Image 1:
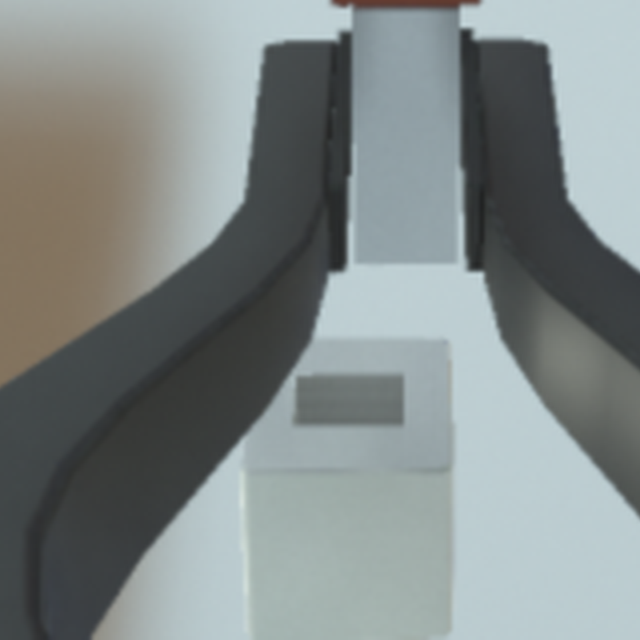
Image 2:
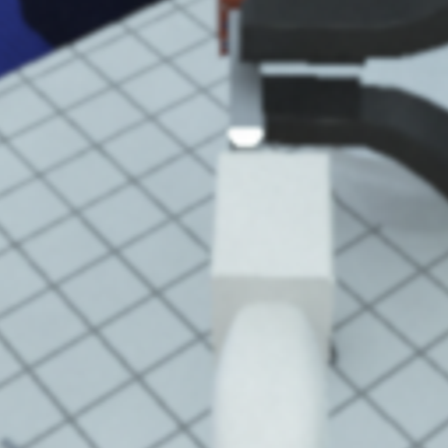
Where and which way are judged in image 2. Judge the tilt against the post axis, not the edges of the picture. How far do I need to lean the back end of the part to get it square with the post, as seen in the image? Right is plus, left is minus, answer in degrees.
2°

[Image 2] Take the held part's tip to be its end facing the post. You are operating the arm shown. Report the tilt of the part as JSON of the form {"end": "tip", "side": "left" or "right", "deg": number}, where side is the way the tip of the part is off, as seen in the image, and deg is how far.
{"end": "tip", "side": "right", "deg": 2}

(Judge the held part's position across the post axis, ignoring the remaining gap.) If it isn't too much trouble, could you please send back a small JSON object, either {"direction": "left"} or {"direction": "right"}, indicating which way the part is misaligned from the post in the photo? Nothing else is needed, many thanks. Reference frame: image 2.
{"direction": "right"}

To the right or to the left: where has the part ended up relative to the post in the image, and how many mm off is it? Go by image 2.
To the right, 3.5 mm

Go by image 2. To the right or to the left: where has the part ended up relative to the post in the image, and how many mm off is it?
To the right, 3.5 mm

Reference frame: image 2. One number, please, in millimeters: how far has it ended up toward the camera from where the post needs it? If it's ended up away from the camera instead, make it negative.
+4.8 mm
